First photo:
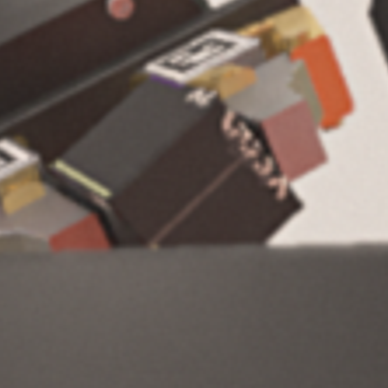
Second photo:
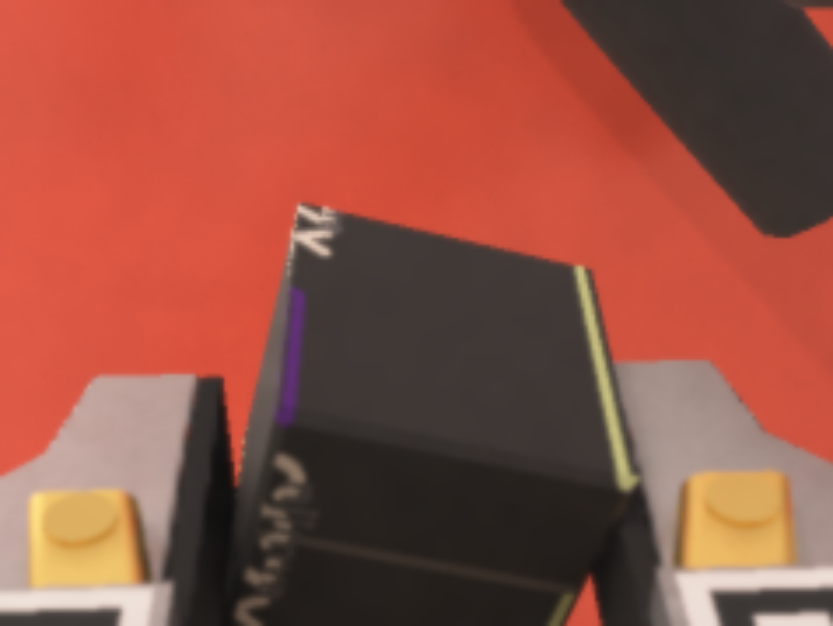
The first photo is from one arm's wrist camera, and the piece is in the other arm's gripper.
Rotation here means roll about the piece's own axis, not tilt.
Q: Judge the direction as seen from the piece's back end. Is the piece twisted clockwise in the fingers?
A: yes
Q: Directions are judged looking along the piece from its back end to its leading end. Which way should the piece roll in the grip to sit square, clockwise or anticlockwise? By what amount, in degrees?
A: 16 deg anticlockwise
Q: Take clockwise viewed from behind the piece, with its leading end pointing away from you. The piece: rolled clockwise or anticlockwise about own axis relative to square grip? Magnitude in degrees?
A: 16 deg clockwise
